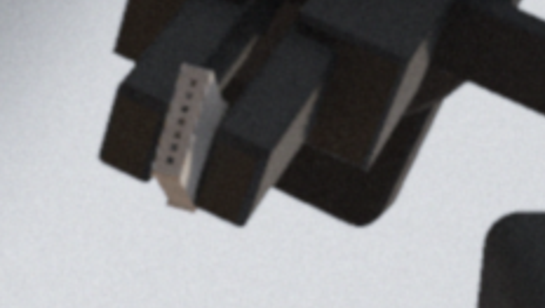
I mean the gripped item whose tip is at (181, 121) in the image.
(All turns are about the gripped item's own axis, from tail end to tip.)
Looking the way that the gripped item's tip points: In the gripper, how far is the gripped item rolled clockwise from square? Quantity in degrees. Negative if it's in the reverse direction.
+10.2
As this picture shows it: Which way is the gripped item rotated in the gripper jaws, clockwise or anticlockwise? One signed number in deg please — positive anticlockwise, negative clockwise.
+10.2
